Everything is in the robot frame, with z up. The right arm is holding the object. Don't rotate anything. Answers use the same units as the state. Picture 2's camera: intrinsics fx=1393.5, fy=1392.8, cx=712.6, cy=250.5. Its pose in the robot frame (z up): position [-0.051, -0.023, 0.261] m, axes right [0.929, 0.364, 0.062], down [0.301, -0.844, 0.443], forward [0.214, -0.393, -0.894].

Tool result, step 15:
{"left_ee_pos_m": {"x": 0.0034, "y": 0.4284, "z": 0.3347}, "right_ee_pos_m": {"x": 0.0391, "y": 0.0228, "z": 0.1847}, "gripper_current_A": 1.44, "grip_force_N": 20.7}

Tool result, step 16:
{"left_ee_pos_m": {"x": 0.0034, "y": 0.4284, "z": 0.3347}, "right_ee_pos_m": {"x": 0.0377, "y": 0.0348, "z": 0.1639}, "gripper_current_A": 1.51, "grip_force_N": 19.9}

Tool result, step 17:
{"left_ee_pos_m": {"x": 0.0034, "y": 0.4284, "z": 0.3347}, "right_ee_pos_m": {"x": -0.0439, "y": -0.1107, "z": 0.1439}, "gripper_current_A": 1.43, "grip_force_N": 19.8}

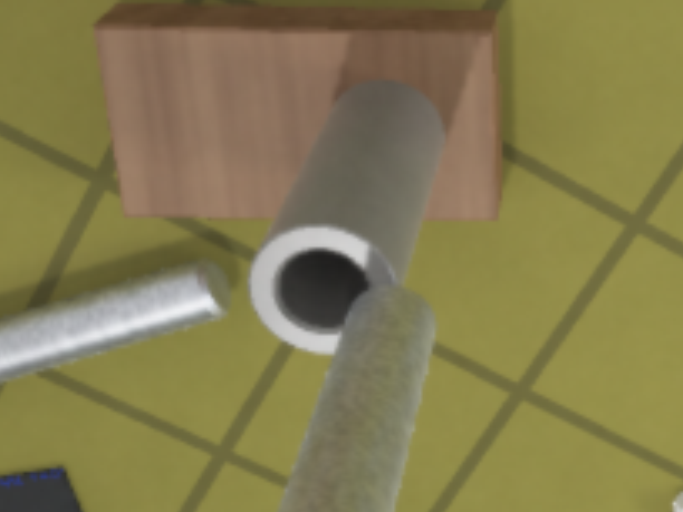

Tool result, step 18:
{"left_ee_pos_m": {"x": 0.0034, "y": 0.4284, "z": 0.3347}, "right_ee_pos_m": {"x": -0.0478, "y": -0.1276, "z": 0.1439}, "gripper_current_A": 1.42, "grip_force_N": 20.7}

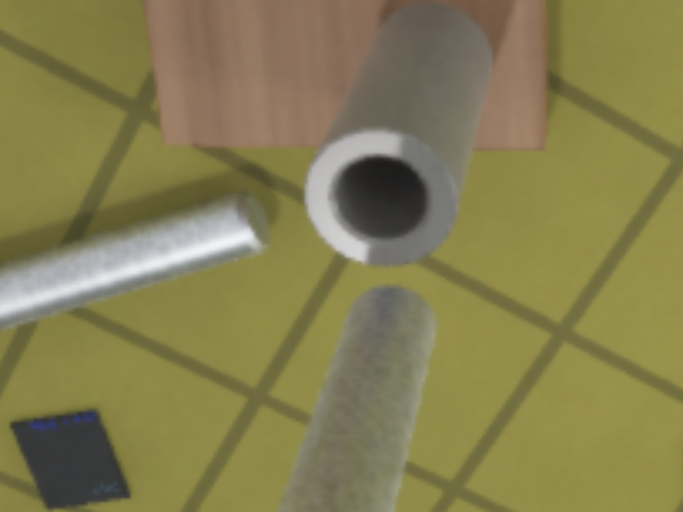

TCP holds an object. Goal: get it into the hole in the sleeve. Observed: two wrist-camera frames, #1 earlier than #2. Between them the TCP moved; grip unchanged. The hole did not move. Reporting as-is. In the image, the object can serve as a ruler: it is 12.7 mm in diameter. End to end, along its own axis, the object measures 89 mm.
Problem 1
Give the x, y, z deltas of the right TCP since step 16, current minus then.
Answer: {"x": -0.0855, "y": -0.1624, "z": -0.0200}
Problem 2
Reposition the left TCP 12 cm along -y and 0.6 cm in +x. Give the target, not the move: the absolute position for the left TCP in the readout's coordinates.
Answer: {"x": 0.0094, "y": 0.3084, "z": 0.3347}
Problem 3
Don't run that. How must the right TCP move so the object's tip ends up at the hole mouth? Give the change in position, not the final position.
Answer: {"x": -0.0068, "y": 0.0161, "z": -0.0035}
